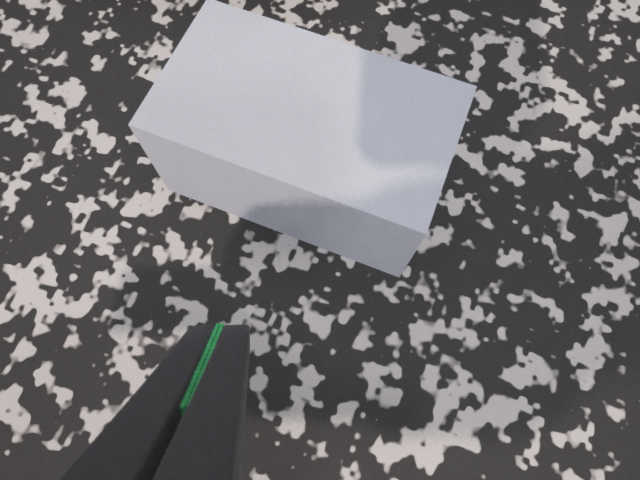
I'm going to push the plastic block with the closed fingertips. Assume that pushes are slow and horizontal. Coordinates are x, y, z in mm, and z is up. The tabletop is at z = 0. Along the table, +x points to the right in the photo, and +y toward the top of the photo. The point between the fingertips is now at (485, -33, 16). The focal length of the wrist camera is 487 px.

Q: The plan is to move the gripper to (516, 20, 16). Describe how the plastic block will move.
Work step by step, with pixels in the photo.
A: The push goes from (221, 333) to (338, 153).
In the photo, it goes mostly up.
The center of mass is at (307, 143). Projected to the push's height, it's at (307, 148).
The push's line passes right of the center of mass.
Pushing up, right of the center of mass, turns it counterclockwise.
Answer: It slides, and turns counterclockwise by about 30° (seen from above).

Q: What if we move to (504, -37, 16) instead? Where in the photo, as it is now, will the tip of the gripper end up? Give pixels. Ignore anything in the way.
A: (291, 350)

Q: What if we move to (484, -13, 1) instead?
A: (230, 274)

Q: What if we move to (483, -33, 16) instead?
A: (213, 333)

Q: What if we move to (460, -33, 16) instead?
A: (123, 333)
